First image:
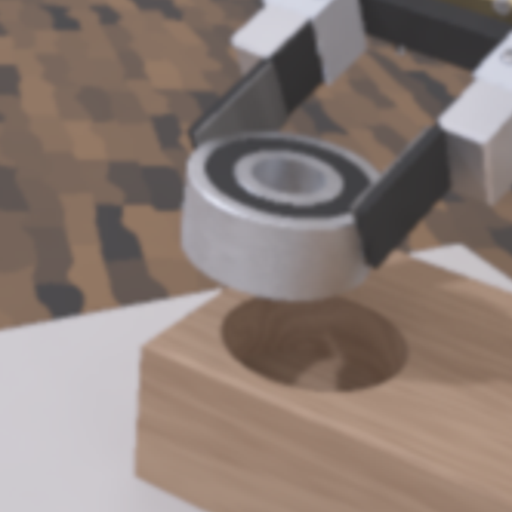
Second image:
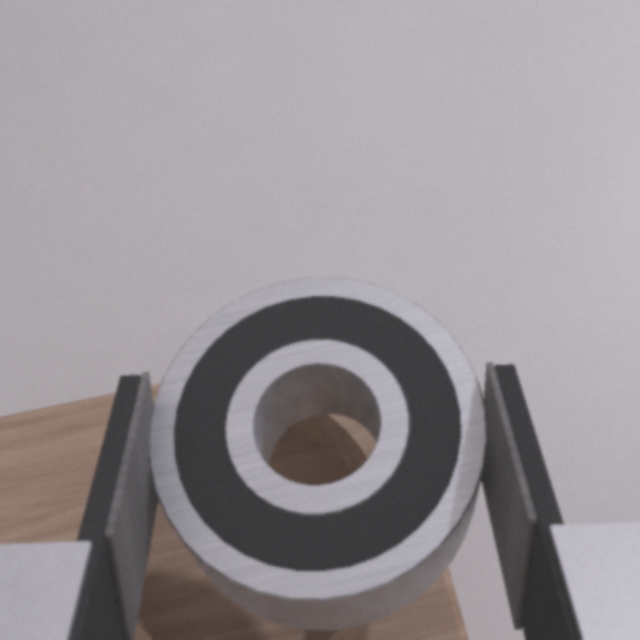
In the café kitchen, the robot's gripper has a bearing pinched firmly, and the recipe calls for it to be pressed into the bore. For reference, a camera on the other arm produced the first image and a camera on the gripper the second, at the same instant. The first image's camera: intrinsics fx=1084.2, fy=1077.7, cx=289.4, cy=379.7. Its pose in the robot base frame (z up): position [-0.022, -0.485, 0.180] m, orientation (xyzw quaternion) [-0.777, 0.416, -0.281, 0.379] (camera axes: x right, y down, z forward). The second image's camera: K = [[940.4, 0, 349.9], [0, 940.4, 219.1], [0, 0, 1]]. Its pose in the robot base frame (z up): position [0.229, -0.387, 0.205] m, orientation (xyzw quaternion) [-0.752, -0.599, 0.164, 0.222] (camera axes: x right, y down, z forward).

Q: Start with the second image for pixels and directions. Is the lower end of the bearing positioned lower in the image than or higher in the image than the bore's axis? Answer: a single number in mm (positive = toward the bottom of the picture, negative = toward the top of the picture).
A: -2.7
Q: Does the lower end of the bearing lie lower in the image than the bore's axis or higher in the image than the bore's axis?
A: higher
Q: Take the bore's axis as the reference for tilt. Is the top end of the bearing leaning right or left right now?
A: Left
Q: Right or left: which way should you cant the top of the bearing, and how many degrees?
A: Right, 4 degrees
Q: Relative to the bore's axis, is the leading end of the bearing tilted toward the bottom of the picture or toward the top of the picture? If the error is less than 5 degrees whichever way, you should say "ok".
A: ok
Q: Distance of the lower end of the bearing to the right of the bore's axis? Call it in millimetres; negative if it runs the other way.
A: 13.4
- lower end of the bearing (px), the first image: (277, 245)
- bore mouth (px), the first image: (314, 338)
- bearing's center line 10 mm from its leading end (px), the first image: (283, 209)
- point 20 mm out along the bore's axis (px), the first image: (326, 267)
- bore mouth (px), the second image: (247, 520)
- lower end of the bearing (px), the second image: (325, 468)
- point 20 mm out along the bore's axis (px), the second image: (237, 486)
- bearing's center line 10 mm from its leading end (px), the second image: (321, 444)
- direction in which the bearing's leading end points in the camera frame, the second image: [0.04, 0.56, 0.83]
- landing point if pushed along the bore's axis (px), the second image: (326, 504)
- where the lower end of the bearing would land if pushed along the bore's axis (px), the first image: (268, 318)
